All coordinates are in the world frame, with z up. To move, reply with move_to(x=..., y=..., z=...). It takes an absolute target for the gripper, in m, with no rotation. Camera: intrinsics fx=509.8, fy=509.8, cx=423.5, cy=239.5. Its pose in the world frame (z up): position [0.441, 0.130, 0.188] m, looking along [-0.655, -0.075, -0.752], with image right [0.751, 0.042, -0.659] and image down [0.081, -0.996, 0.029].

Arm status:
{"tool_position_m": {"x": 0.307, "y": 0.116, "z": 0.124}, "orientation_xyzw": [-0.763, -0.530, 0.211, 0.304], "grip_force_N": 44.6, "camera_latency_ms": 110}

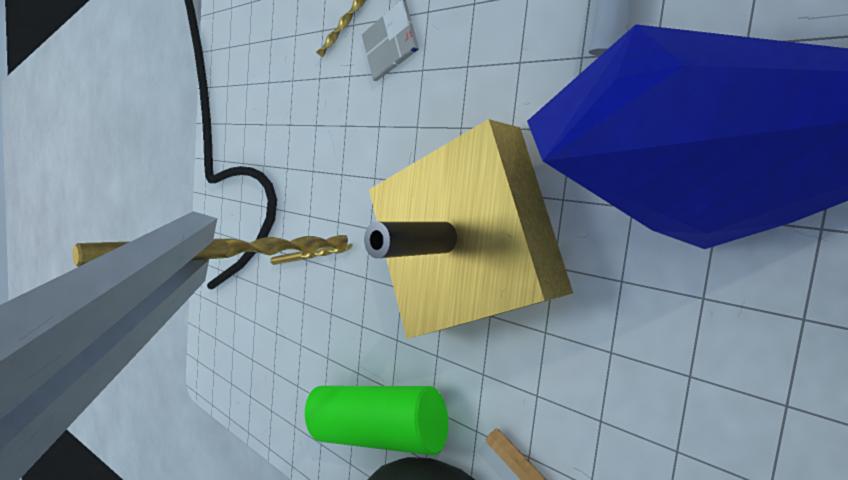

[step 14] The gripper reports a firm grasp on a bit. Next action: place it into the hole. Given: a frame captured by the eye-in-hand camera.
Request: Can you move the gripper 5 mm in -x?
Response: move_to(x=0.302, y=0.116, z=0.124)
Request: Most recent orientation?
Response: [-0.763, -0.530, 0.211, 0.304]
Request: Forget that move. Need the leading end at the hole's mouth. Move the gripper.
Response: move_to(x=0.306, y=0.116, z=0.109)
